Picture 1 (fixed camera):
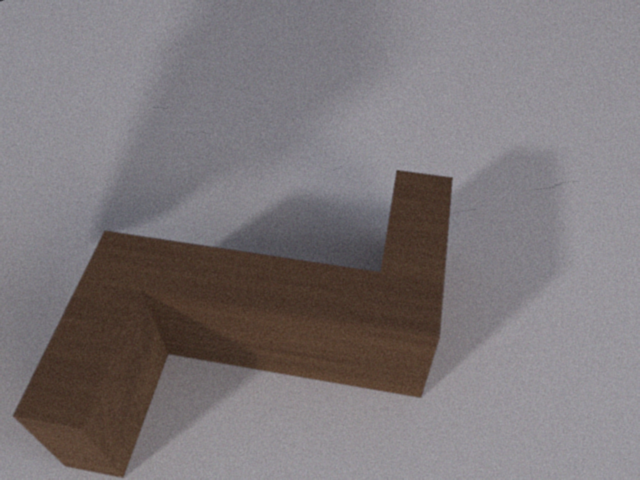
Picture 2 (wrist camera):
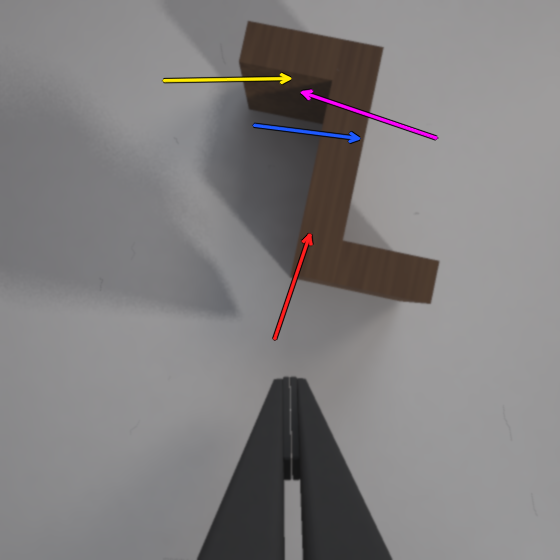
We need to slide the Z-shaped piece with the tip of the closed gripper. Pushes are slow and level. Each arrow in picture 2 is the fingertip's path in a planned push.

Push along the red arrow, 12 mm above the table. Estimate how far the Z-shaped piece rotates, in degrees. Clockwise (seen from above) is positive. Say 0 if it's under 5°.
0
